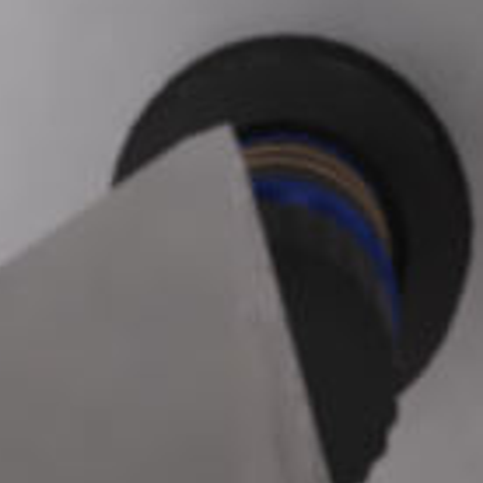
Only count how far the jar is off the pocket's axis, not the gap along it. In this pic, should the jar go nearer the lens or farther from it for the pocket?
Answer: Farther
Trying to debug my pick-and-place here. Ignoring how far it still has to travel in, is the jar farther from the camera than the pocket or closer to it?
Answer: Closer
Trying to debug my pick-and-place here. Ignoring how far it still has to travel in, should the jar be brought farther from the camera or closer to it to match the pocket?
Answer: Farther
